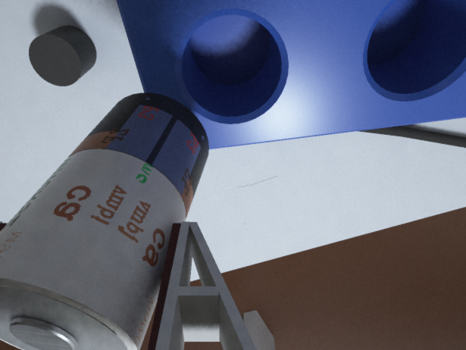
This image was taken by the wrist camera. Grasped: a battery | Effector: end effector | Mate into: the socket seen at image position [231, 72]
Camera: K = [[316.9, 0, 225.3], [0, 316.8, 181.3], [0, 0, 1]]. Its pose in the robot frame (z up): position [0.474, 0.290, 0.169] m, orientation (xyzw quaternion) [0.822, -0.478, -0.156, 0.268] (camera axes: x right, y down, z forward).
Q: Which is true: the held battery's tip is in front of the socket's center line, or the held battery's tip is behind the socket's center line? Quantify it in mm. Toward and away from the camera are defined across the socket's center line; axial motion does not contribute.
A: Behind, 21.0 mm
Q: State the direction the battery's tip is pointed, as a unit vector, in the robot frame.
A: [0.16, -0.10, -0.98]
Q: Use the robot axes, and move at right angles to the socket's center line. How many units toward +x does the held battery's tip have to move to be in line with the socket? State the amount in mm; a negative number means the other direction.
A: +25.5
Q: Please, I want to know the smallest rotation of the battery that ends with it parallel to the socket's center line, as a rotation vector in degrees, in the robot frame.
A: [6, 9, 0]
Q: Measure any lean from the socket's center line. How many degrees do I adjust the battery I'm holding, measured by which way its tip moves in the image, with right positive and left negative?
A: -8°
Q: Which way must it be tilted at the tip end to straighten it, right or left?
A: left
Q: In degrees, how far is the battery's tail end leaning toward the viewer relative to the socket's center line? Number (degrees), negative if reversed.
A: -7
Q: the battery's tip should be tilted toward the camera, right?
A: no
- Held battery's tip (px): (158, 140)
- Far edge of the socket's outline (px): (220, 117)
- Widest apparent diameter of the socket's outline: 103 px
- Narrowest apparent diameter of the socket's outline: 101 px
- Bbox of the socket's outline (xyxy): [181, 15, 282, 119]
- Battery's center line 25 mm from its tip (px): (127, 193)
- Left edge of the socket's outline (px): (181, 60)
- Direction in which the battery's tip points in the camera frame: [0.17, -0.65, 0.74]
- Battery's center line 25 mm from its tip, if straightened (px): (141, 188)
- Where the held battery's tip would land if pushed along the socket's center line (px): (167, 116)
